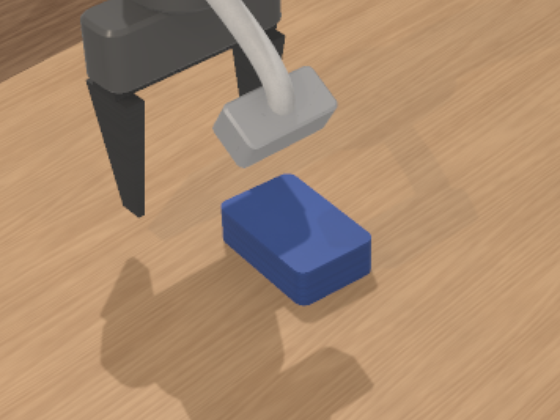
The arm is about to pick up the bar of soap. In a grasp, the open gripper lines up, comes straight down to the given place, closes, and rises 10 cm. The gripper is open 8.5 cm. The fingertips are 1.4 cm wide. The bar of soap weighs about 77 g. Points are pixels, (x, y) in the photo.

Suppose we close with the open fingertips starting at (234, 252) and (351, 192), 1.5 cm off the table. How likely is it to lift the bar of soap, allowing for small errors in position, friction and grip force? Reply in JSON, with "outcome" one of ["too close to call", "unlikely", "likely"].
{"outcome": "likely"}
